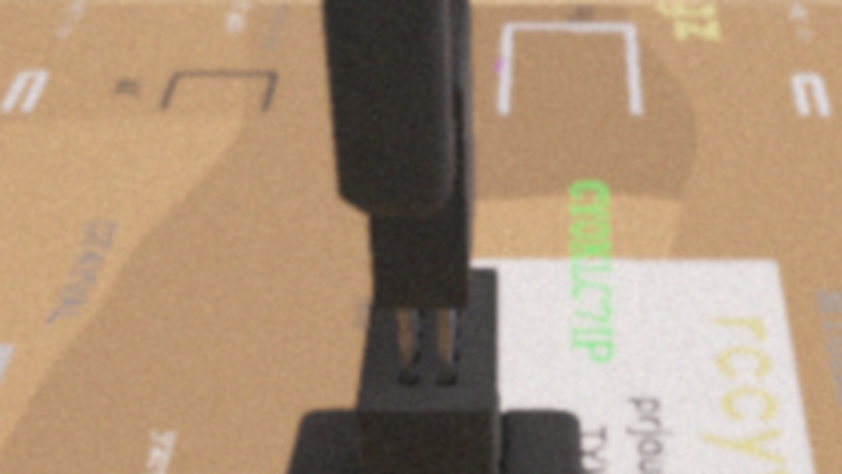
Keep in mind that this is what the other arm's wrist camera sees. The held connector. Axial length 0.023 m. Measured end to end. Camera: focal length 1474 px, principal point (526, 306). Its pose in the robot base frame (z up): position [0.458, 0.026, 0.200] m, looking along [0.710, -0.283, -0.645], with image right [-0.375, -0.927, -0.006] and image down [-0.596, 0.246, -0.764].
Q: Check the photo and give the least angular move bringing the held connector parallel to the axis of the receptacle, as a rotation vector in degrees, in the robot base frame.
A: [0, 0, 0]
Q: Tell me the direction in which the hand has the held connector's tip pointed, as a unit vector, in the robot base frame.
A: [-0.07, 0.04, -1.00]
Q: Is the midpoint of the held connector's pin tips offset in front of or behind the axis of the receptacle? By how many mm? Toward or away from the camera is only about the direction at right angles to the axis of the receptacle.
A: 0.0 mm
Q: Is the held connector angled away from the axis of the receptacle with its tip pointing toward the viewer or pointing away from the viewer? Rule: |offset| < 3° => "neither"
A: neither
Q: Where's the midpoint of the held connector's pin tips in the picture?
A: (431, 331)
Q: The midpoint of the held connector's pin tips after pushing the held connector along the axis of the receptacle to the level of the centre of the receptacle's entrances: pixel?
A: (431, 333)
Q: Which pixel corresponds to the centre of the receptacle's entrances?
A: (431, 333)
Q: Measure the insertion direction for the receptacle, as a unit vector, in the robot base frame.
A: [-0.07, 0.04, -1.00]
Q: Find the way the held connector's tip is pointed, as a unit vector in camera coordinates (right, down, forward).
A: [0.00, 0.81, 0.58]
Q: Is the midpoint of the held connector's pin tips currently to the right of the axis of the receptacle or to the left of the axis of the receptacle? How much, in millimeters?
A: 0.0 mm
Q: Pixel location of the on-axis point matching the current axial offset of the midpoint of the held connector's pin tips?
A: (431, 331)
